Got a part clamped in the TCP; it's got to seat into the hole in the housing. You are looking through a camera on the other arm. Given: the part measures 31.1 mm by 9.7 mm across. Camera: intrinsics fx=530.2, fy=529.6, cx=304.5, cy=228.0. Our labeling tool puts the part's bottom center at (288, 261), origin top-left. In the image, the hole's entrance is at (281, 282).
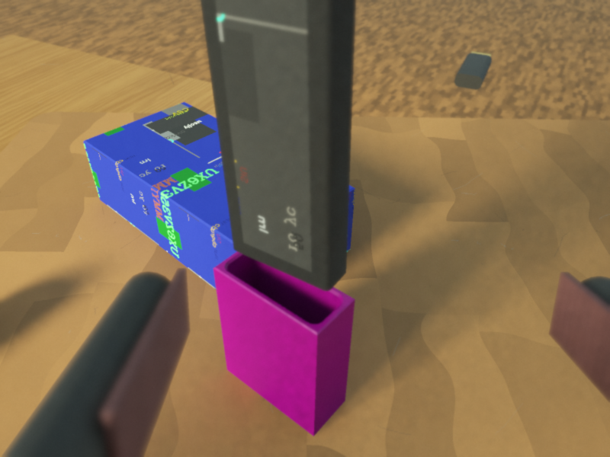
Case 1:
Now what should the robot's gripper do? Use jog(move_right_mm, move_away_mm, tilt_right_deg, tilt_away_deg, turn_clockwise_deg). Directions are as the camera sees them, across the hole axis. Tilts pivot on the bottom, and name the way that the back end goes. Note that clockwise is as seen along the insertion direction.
jog(-1.8, -1.0, 2, -1, 6)

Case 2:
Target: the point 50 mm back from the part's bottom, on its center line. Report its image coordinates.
(278, 79)

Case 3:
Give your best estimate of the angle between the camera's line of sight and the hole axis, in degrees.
45°

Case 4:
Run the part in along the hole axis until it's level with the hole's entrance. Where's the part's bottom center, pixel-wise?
(288, 279)
